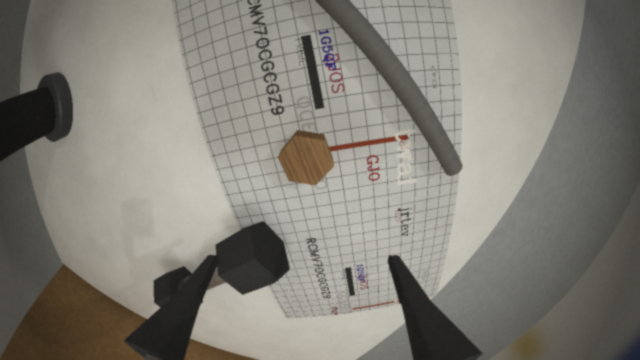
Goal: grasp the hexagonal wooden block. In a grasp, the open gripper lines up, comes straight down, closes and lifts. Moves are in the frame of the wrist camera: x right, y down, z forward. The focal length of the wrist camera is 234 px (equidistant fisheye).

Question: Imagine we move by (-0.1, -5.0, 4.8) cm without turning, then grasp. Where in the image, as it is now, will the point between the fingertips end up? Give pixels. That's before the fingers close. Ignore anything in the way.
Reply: (303, 176)

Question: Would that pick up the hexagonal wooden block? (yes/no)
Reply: no
